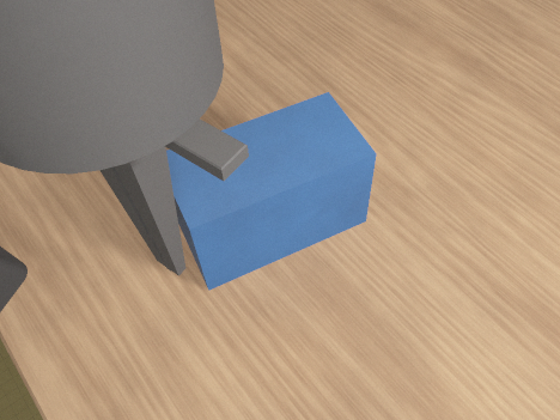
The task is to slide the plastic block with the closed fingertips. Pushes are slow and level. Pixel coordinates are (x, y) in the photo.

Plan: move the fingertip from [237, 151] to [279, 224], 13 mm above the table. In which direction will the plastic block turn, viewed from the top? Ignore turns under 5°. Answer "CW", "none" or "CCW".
none

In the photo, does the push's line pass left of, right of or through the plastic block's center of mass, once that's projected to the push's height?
Through it

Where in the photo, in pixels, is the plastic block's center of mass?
[269, 190]
